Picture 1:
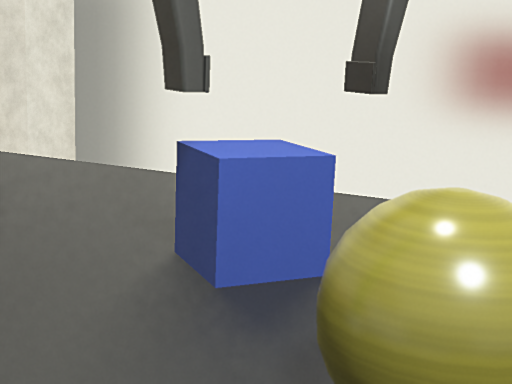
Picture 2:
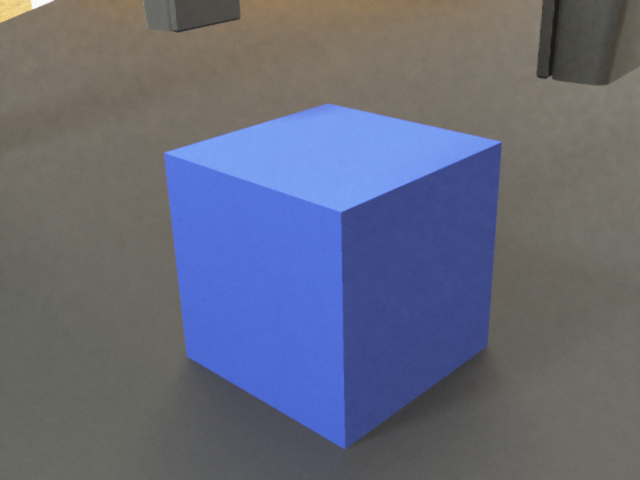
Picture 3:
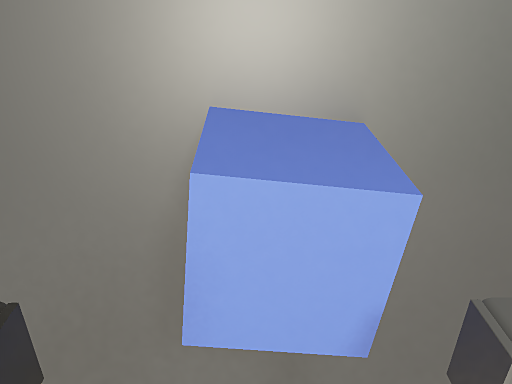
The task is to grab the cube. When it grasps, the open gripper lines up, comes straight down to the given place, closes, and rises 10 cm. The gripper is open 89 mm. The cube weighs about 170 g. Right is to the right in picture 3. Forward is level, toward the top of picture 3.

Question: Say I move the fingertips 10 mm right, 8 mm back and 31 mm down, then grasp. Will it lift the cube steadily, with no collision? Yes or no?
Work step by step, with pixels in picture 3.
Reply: Open fingertips: [127, 273] and [436, 272]
Their height above the table: 53 mm
Way in: clear.
The fingers overlap it by 4 mm from their tips.
Width at the pads: 59 mm
Once gripped, the pads press on it about 5° from head-on.
Weight: about 170 g
Center of mass: [282, 222], 2 mm horizontally from the middle of where it's gripped
The pads can hold that.
Answer: Yes
